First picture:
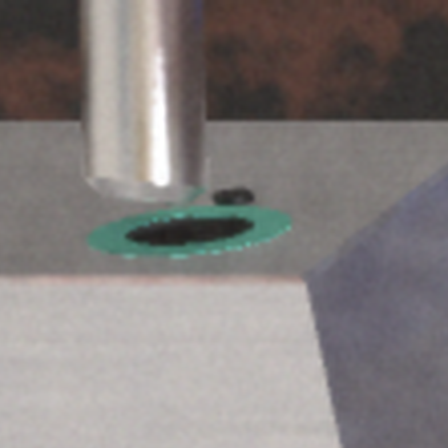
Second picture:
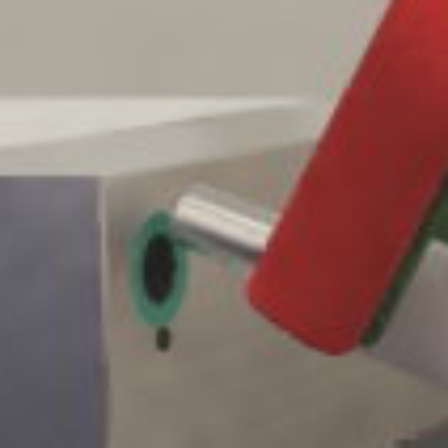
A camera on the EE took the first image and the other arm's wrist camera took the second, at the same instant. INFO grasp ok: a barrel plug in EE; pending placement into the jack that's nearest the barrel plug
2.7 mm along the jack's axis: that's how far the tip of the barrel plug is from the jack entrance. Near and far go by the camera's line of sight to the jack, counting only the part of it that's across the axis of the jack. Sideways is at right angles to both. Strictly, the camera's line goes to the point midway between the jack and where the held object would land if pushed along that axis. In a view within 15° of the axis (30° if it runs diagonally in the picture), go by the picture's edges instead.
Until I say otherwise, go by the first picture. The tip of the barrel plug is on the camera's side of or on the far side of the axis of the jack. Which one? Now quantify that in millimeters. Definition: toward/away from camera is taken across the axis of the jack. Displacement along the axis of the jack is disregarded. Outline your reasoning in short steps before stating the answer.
The first picture: tip at (146, 200), jack at (190, 230)
The second picture: tip at (183, 212), jack at (159, 269)
Let g be the gap along the axis, d the offset away from the first picture's camera, and s the offset to the right in the first picture
s ≈ -1.7 mm
In the first picture it looks 1.6 mm out along the axis: 0.97 g + 0.23 d = 1.6
In the second picture it looks -4.8 mm across the axis (down is positive): 0.84 d + 0.54 s = -4.8
Solving: g = 2.7 mm, d = -4.6 mm
Answer: camera's side, 4.6 mm
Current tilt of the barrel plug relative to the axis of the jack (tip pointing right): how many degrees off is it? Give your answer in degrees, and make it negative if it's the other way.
-11
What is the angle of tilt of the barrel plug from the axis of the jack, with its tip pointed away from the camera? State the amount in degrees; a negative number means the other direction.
-14
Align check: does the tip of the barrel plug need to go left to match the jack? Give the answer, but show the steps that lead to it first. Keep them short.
Tip at (146, 200), jack at (190, 230)
Gap along the axis ≈ 2.7 mm
Pushed straight in, it lands at (159, 256)
Its miss has a component of 36.2 px left
Scale that way ≈ 21.66 px/mm
Offset = 36.2 / 21.66 = 1.7 mm
Answer: no
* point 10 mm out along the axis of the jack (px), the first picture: (142, 24)
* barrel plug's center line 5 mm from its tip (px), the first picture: (143, 92)
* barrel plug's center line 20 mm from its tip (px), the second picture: (385, 292)
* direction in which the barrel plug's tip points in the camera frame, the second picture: [-0.82, -0.22, 0.53]
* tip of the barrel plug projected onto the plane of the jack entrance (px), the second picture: (155, 211)
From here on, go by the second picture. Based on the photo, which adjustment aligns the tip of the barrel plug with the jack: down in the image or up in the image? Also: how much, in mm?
down, 4.8 mm
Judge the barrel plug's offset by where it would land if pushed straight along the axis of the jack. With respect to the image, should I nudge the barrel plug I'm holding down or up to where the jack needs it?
down
